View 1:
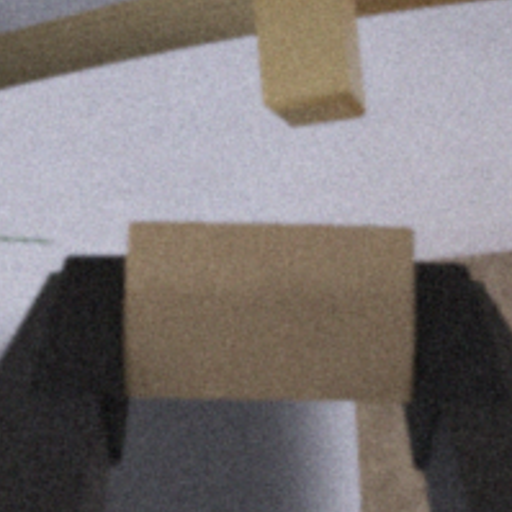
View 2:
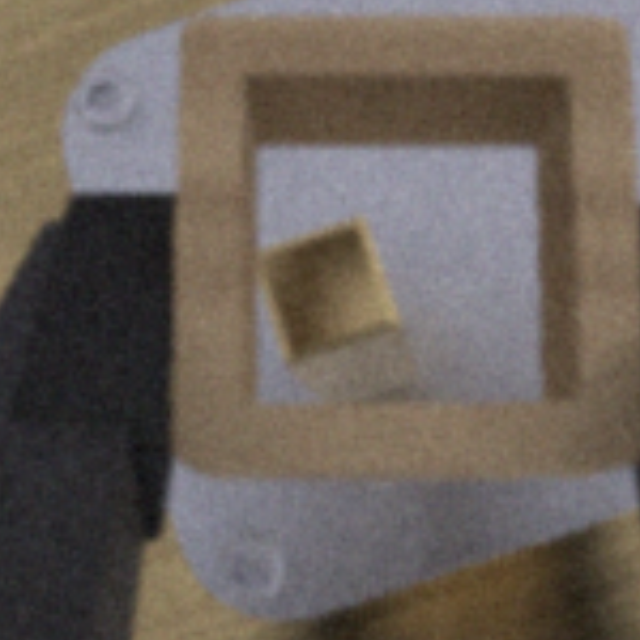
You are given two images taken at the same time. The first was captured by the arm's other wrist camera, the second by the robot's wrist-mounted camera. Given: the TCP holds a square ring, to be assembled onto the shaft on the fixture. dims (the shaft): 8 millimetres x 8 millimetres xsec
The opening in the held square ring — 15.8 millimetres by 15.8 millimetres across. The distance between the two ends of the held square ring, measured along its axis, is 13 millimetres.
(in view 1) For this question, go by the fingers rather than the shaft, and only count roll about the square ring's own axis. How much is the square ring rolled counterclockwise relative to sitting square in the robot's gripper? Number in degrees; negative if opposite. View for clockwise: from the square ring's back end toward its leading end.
+1
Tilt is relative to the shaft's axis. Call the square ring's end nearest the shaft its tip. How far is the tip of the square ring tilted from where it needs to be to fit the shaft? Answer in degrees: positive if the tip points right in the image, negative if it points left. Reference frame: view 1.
+5°
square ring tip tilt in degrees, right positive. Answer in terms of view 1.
5
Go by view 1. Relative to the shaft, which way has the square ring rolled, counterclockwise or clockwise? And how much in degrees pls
18 degrees clockwise
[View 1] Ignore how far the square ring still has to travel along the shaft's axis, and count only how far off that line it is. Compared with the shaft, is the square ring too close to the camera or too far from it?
Too close
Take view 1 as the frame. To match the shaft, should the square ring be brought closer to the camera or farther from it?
Farther
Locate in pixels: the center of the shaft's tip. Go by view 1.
(317,114)
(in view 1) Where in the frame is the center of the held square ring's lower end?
(269,240)
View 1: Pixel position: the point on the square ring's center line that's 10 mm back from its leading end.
(267,355)
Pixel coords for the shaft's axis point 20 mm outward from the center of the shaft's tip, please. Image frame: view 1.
(336,332)
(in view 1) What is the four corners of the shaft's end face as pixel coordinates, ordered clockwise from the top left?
(272,111), (345,101), (359,118), (292,127)
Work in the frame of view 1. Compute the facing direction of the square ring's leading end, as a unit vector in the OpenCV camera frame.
[0.02, -1.00, 0.01]
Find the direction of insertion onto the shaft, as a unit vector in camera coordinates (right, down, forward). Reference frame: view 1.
[-0.07, -1.00, 0.01]
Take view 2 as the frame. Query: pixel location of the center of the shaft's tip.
(324,288)
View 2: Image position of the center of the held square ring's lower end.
(398,283)
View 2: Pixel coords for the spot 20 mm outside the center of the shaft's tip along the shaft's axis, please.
(283,220)
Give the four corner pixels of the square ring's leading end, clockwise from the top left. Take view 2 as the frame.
(205,96), (585,96), (597,478), (200,480)
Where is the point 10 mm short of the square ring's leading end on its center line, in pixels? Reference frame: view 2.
(406,248)
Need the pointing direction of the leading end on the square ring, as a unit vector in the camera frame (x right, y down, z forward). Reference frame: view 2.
[0.02, 0.14, 0.99]
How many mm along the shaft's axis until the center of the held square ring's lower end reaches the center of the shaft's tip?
11.6 mm
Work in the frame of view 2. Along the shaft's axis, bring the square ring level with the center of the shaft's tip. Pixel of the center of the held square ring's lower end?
(408,315)
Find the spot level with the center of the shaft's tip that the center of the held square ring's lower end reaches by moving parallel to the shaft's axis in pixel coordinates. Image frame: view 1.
(258,113)
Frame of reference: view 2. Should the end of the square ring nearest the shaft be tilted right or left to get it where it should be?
right
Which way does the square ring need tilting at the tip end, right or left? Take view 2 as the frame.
Right
